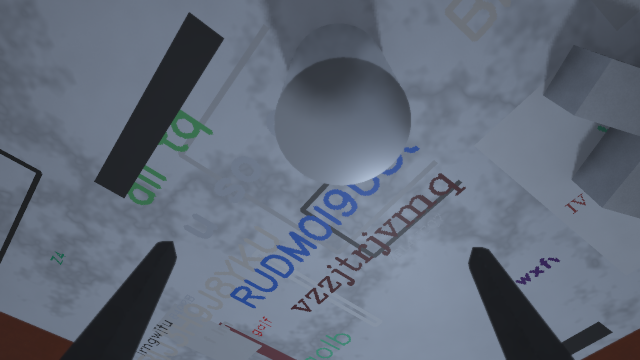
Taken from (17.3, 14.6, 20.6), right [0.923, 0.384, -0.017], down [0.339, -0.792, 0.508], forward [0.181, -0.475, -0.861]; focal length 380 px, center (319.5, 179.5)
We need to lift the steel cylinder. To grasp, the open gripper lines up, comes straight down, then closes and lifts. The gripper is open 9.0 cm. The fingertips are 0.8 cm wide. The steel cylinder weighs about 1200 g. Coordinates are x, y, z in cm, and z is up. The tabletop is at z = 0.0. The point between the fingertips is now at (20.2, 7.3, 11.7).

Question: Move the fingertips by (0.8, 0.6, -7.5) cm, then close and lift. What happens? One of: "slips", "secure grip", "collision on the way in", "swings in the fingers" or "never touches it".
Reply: slips

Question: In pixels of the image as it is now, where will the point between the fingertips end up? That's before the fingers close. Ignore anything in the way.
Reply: (344, 141)

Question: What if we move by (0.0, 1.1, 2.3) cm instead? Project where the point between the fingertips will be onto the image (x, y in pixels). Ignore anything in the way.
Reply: (337, 284)
